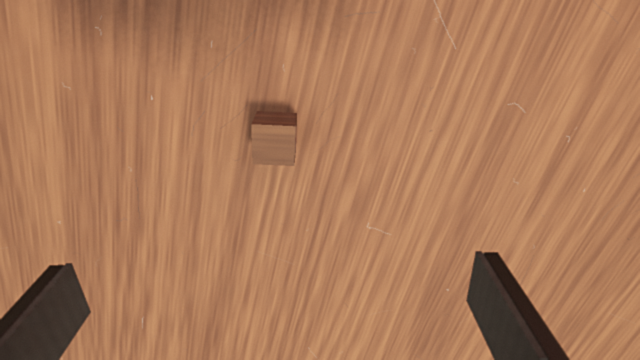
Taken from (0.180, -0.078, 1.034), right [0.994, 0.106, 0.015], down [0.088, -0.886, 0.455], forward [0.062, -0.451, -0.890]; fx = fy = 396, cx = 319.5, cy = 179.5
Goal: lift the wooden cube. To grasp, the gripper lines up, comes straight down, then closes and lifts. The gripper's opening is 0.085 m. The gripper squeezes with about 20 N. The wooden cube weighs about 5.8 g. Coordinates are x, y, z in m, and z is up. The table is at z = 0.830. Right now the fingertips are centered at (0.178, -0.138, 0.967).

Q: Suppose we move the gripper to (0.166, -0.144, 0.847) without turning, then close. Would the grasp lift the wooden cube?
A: Yes
